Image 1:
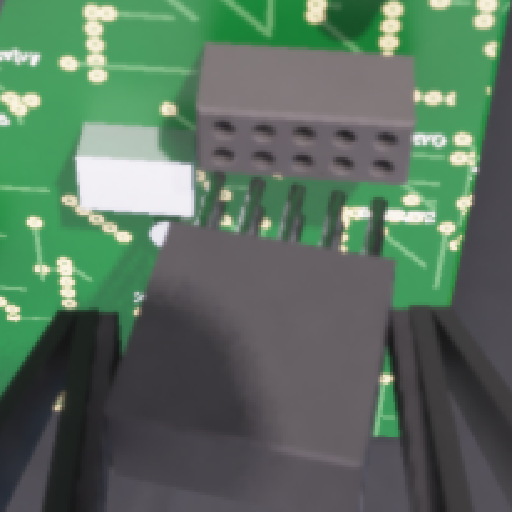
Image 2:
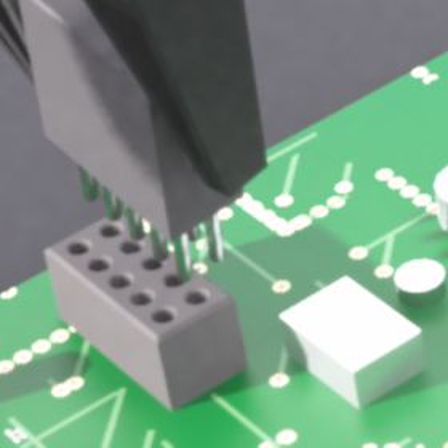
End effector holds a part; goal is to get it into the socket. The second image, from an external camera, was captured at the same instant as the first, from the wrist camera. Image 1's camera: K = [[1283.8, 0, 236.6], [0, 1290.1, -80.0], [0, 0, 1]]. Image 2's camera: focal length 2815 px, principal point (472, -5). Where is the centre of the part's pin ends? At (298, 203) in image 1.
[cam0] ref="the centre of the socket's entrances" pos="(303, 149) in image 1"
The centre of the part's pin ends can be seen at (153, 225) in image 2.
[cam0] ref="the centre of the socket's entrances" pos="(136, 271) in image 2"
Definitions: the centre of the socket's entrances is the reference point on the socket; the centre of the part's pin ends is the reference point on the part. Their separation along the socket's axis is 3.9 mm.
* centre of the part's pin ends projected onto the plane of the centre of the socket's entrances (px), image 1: (300, 168)
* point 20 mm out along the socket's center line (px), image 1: (292, 353)
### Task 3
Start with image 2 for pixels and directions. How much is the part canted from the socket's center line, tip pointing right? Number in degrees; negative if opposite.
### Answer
-2
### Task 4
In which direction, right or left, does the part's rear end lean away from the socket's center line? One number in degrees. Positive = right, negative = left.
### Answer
+2
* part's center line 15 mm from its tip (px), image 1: (261, 349)
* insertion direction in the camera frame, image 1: [0.08, -0.63, 0.78]
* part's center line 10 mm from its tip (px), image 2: (140, 145)
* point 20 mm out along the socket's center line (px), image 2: (97, 89)
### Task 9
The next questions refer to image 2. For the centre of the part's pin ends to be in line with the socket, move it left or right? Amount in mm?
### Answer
2 mm left
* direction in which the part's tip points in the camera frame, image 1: [0.23, -0.58, 0.78]
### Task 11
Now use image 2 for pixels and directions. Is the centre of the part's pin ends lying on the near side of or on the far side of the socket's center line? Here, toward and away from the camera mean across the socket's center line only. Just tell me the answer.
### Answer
far side
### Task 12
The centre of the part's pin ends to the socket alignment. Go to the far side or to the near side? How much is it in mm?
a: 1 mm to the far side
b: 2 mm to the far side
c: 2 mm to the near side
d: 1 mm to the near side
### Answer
d
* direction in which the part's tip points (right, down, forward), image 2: [0.04, 0.76, 0.65]
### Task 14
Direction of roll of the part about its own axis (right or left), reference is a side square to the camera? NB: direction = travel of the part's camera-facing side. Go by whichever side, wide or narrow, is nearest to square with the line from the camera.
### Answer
right
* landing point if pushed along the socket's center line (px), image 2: (160, 259)
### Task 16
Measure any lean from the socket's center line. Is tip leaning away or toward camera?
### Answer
away
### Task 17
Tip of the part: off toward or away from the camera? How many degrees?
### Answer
Away, 9°
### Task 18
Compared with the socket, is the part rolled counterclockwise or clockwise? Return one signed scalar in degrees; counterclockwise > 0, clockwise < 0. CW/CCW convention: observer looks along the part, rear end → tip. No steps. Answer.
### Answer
+2
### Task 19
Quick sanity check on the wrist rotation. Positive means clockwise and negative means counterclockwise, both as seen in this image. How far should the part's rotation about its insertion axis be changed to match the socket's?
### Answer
2°
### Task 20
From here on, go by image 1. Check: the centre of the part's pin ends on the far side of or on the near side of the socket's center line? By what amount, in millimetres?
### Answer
2 mm to the far side
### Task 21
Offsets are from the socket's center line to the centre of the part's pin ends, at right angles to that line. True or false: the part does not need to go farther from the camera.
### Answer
True
